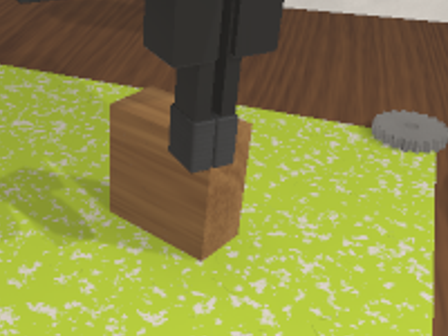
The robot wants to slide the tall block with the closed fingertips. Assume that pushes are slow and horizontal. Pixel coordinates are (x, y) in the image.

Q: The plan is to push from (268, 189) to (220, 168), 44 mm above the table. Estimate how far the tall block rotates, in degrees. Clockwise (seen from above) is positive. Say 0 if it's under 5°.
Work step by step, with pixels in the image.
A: In the image, it goes mostly left.
The center of mass is at (175, 171). Projected to the push's height, it's at (176, 149).
The push's line passes through the center of mass.
Pushing left, through the center of mass, slides it with almost no turn.
Answer: 0
